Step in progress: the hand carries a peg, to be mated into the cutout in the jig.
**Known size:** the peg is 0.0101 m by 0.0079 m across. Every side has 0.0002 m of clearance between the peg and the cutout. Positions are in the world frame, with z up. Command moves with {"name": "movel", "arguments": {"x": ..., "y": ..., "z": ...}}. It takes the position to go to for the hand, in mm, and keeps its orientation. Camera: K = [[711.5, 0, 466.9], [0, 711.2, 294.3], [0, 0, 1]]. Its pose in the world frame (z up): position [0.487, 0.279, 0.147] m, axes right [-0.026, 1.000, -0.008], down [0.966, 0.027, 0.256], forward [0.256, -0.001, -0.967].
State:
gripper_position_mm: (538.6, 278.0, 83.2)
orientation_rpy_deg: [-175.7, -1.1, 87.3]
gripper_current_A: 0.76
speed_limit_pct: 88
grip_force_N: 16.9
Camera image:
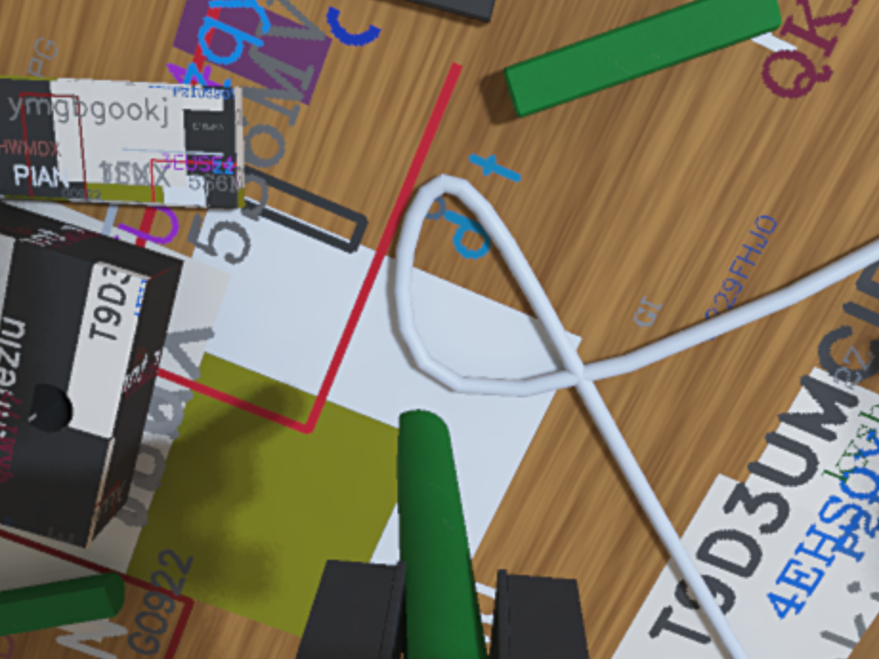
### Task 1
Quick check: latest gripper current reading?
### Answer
0.76 A
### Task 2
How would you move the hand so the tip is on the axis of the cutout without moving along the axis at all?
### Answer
{"name": "movel", "arguments": {"x": 549.5, "y": 203.1, "z": 83.2}}
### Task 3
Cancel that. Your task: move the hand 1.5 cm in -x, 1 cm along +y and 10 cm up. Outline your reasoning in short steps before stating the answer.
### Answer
Now at (538.6, 278.0, 83.2)
Move by (-15.0, 10.0, 100.0)
x: 538.6 - 15.0 = 523.6
y: 278.0 + 10.0 = 288.0
z: 83.2 + 100.0 = 183.2
Final answer: {"name": "movel", "arguments": {"x": 523.6, "y": 288.0, "z": 183.2}}
